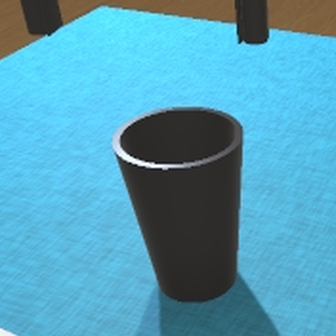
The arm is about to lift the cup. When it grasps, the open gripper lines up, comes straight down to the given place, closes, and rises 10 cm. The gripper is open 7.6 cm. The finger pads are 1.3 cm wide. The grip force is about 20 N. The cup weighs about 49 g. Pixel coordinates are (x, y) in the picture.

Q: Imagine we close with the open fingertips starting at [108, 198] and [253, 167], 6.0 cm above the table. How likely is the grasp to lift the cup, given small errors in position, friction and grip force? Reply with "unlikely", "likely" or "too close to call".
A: likely
